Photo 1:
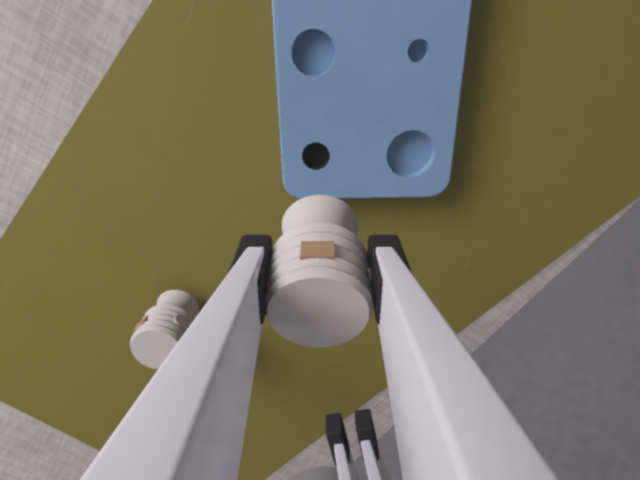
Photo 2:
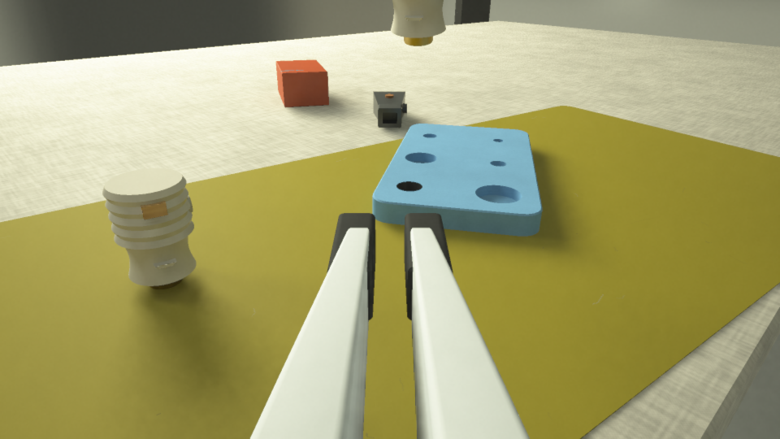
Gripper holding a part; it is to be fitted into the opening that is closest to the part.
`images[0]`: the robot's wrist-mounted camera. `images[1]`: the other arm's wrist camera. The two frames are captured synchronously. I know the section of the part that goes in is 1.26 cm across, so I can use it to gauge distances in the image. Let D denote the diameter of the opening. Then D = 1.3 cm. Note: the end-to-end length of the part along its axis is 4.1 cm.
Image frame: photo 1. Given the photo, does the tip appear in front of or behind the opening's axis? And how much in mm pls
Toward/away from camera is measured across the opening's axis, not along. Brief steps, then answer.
Photo 1: tip at (320, 217), opening at (315, 156)
Photo 2: tip at (418, 41), opening at (409, 186)
Let g be the gap along the axis, d the offset away from photo 1's camera, and s the offset to the right in photo 1
s ≈ 2.0 mm
In photo 1 it looks 19.0 mm out along the axis: 0.27 g + 0.96 d - 0.02 s = 19.0
In photo 2 it looks 62.9 mm out along the axis: 0.92 g - 0.38 d - 0.07 s = 62.9
Solving: g = 68.7 mm, d = 0.5 mm
=> behind, 0.5 mm
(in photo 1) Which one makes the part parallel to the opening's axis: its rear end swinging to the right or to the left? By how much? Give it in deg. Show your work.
Tip at (320, 217)
30 mm back along its center line: (318, 283)
If it were straight, that would be at (320, 264)
The difference has a component of 1.2 px to the left
At about 3.87 px/mm, that's 1.2 / 3.87 = 0.3 mm
Its rear end leans asin(0.3 / 30) = 1° that way, so its tip points to the right
=> right, 1 degree
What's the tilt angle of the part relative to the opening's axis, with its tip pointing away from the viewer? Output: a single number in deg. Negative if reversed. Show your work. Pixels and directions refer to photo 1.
If it were straight, the part would be seen about 24° from end-on
It's seen about 35° from end-on
Its rear end leans 35 - 24 = 11° away from the viewer, so its tip points toward the viewer
=> -11
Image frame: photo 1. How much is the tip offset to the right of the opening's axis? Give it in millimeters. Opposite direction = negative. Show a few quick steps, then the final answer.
Tip at (320, 217), opening at (315, 156)
Gap along the axis ≈ 68.5 mm
Pushed straight in, it lands at (320, 157)
Its miss has a component of 4.4 px to the right
Scale that way ≈ 2.17 px/mm
Offset = 4.4 / 2.17 = 2.0 mm
=> 2.0
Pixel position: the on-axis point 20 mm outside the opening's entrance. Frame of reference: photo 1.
(315, 169)
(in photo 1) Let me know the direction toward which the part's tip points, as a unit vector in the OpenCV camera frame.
[0.01, -0.62, 0.79]
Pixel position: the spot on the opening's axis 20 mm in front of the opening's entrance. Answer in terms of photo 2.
(410, 147)
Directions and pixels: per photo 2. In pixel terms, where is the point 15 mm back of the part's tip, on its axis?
(418, 5)
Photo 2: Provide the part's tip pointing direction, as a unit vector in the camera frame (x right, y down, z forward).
[0.04, 0.79, 0.61]
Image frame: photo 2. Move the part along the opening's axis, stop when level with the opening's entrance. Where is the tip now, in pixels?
(413, 187)
